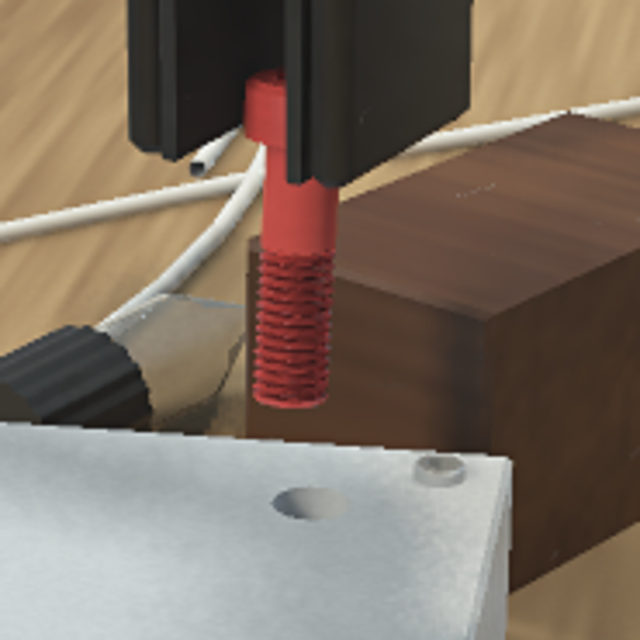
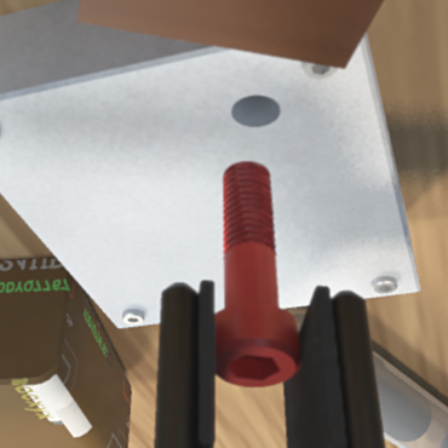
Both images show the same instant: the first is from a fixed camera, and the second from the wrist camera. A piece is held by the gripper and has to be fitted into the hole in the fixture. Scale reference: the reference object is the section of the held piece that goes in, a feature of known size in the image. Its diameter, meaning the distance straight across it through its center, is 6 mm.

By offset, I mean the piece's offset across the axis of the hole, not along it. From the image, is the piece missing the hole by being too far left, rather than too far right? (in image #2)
Yes
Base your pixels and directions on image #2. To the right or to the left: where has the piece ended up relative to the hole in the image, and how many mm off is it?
To the left, 1.5 mm
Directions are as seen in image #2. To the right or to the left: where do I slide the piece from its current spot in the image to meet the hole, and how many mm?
To the right, 1.5 mm
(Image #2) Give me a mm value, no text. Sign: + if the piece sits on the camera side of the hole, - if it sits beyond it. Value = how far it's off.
-1.1
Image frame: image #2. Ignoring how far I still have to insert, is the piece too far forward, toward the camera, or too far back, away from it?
It's too far back.
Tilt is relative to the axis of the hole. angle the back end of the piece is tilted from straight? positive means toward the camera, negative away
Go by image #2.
+6°
